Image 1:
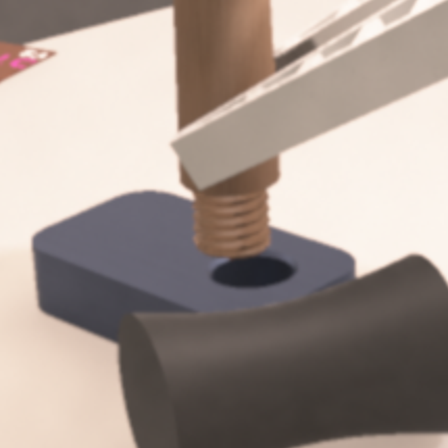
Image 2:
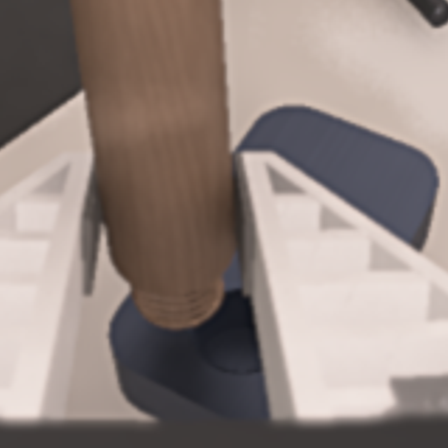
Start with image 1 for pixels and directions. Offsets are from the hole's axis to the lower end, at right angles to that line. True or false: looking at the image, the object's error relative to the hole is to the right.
False
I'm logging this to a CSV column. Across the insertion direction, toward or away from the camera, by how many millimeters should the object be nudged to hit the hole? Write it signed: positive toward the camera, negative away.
-10.4
